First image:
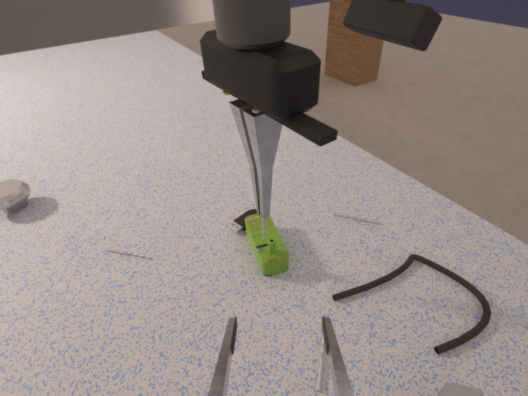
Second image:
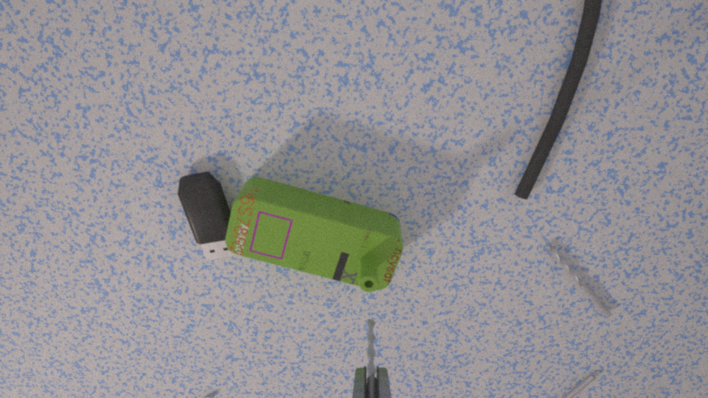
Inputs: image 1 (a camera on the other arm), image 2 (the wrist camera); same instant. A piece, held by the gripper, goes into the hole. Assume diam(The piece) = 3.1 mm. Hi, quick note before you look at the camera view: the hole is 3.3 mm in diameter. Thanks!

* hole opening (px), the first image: (271, 240)
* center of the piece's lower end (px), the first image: (263, 238)
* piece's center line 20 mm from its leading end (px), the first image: (262, 221)
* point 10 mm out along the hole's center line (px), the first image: (271, 232)
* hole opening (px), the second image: (369, 284)
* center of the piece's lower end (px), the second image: (371, 321)
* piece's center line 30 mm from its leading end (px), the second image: (371, 384)
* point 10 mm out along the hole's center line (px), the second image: (369, 301)
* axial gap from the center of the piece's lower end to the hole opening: 9 mm
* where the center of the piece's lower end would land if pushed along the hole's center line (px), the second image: (371, 305)
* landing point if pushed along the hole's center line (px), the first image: (263, 245)
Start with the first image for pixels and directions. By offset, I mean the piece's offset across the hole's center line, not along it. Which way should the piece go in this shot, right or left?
It should go right.
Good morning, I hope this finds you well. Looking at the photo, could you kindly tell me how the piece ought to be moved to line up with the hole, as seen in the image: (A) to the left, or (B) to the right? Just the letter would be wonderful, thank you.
B
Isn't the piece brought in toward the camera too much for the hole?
Yes
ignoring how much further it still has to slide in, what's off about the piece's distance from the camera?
it's too close
